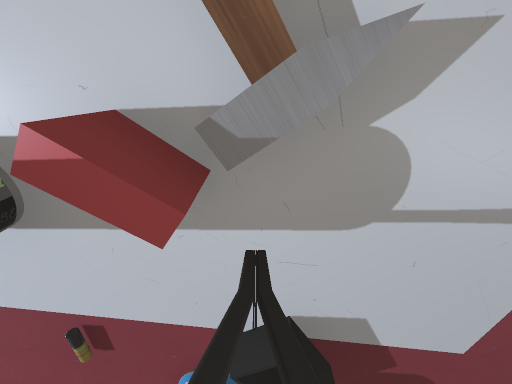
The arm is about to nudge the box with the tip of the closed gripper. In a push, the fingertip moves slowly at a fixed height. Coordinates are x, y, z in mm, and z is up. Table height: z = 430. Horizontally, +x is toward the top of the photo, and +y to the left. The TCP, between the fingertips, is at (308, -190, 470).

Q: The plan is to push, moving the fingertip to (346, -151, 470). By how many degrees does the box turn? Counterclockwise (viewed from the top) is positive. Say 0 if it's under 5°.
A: 10

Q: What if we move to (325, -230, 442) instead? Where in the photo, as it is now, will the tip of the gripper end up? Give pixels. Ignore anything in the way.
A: (320, 205)
